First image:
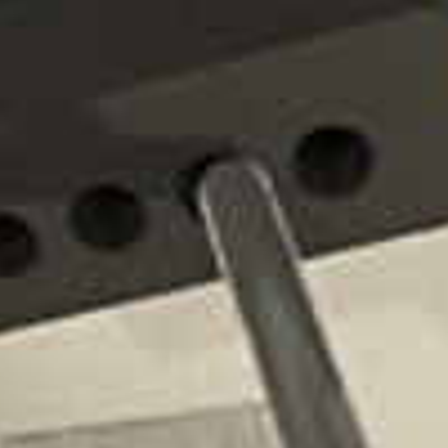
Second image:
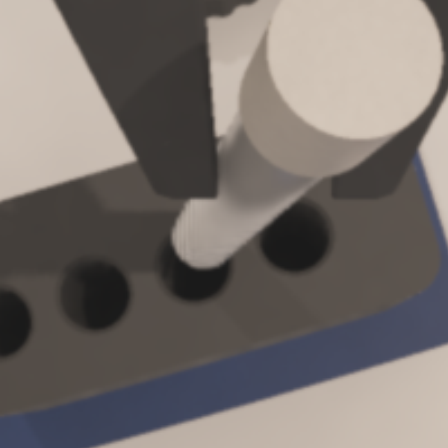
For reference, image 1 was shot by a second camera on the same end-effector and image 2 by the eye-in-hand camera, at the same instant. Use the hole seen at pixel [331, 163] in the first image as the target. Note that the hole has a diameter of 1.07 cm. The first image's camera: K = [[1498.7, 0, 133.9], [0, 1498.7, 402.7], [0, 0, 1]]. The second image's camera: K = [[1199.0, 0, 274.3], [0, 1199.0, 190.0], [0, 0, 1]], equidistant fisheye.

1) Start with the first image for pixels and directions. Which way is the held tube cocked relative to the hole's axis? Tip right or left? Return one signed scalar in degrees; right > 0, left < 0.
-8.5
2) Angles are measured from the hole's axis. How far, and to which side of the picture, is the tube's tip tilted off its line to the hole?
8.5° to the left
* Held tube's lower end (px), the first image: (232, 188)
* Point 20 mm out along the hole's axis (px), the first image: (343, 239)
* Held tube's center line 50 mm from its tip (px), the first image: (313, 415)
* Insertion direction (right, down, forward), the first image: [0.03, -0.59, 0.80]
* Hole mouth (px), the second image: (294, 236)
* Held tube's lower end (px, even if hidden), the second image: (203, 237)
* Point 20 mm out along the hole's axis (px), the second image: (296, 219)
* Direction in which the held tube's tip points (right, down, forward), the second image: [-0.15, 0.15, 0.98]
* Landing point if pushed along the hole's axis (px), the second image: (206, 241)
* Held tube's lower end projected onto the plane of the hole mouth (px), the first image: (231, 168)
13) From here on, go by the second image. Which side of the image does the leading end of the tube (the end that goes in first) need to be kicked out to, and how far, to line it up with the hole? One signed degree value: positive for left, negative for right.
-8.5°
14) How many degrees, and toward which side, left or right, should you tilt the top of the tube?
8.5 degrees, left
